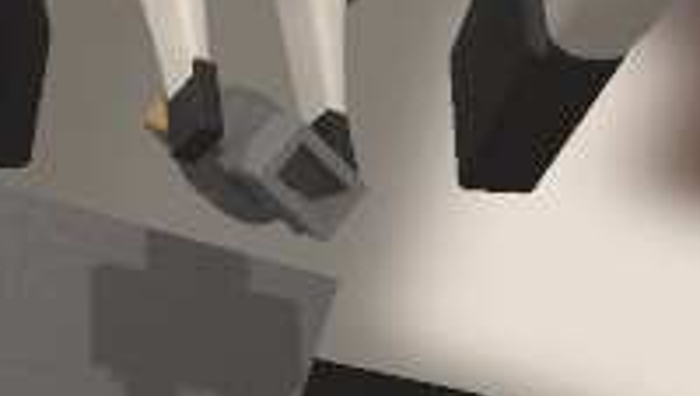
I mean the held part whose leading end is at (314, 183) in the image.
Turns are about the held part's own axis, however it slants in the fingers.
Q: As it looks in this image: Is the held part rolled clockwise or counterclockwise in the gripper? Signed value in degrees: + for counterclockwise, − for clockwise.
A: -22
